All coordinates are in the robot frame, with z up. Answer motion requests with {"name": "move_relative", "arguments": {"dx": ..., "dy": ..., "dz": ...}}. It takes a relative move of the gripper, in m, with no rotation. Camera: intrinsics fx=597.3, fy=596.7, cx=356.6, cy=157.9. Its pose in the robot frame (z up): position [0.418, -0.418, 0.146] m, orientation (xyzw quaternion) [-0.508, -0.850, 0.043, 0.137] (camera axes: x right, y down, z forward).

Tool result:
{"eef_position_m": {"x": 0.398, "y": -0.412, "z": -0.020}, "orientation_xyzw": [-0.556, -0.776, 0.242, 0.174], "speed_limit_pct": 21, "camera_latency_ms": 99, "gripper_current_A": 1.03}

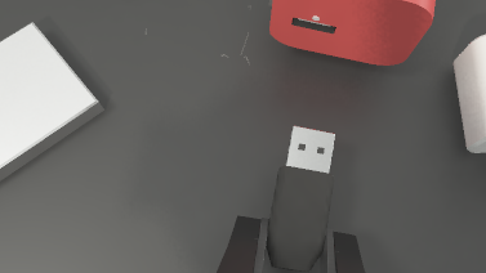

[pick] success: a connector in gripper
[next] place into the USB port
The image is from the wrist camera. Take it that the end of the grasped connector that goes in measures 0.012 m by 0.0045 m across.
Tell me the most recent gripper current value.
1.03 A
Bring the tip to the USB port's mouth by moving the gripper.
{"name": "move_relative", "arguments": {"dx": -0.026, "dy": -0.015, "dz": 0.004}}
